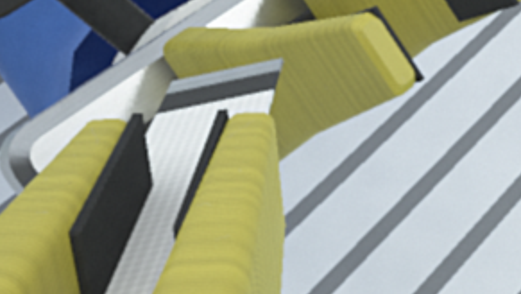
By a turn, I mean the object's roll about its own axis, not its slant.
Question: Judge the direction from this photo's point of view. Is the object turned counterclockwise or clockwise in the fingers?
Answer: Counterclockwise
